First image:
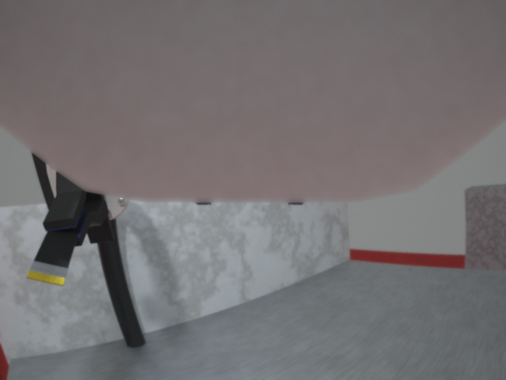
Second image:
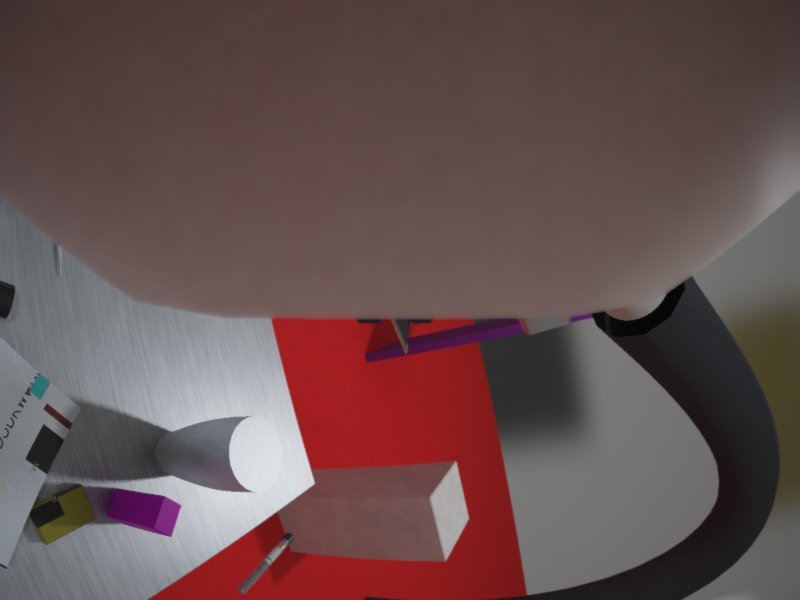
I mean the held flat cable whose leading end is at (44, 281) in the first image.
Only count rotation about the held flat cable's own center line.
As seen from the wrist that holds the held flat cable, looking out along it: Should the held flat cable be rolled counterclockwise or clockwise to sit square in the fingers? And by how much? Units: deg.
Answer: 22 degrees clockwise

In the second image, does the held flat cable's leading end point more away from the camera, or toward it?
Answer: Away
